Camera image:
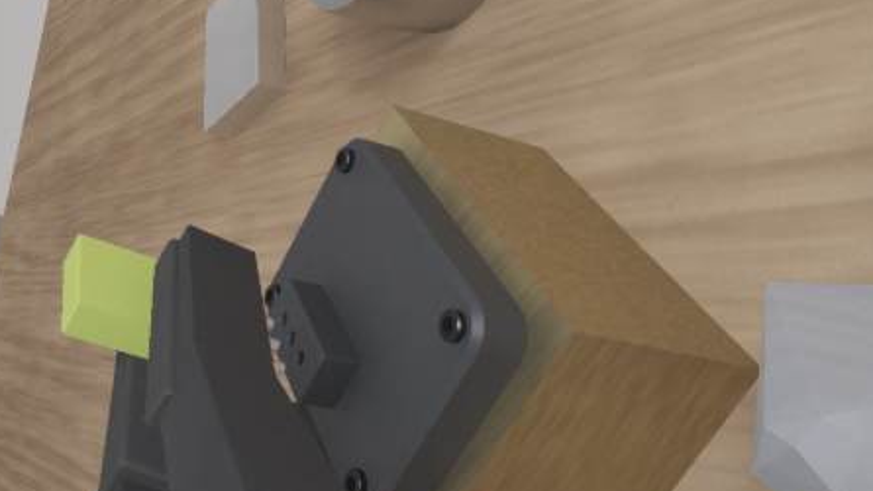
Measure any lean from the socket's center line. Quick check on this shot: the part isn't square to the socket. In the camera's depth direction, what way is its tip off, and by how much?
Toward the camera, 3°
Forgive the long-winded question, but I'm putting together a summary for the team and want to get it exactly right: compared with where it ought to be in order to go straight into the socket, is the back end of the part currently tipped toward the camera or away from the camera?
Away
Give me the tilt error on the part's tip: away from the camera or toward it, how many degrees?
Toward the camera, 3°
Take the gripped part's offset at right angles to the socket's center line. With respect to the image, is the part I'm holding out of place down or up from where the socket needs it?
down
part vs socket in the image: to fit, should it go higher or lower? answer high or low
high
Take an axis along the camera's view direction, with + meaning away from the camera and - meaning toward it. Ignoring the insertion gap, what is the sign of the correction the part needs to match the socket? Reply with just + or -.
+
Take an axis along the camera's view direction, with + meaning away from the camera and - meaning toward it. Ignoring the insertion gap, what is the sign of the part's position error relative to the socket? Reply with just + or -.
-
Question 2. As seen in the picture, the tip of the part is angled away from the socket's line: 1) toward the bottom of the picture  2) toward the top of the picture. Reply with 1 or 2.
1
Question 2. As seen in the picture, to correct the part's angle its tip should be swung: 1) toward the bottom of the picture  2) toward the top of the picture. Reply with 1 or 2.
2
